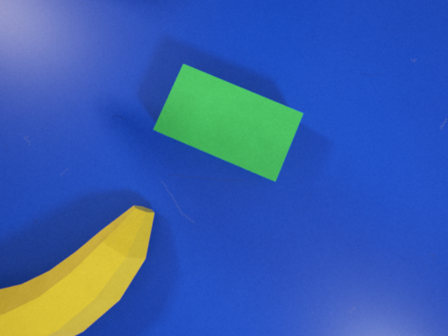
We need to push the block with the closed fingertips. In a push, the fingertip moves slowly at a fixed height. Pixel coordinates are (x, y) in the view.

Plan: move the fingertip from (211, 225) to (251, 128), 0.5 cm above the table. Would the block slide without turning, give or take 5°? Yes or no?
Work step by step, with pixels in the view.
In the view, it goes mostly up.
The center of mass is at (229, 124).
The push's line passes right of the center of mass.
Pushing up, right of the center of mass, turns it counterclockwise.
Answer: No
